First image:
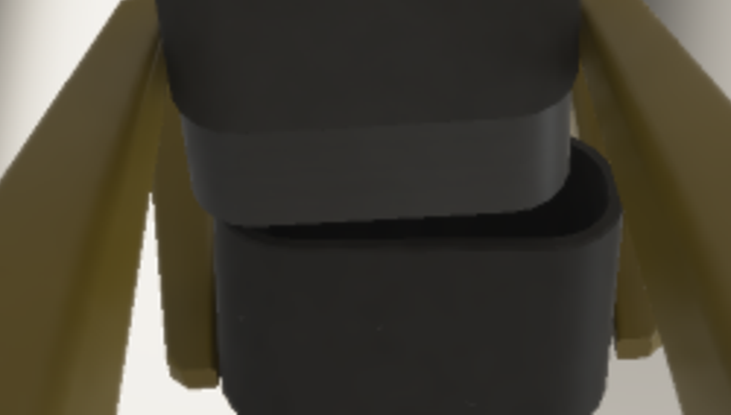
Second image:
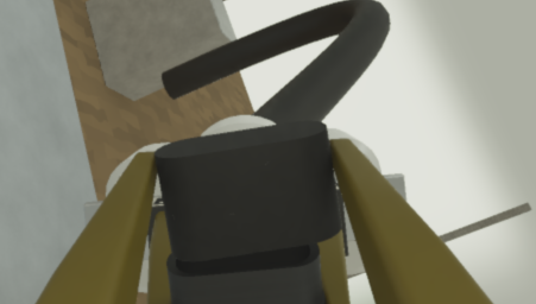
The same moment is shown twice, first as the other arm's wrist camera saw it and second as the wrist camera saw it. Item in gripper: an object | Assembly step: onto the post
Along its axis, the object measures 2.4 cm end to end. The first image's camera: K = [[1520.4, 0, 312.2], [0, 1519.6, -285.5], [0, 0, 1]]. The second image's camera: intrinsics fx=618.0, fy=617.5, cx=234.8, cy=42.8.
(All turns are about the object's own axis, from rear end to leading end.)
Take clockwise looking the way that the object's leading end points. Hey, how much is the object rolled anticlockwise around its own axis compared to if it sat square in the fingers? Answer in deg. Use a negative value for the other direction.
-0.5
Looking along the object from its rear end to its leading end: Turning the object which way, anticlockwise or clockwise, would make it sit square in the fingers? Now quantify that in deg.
0.5° anticlockwise
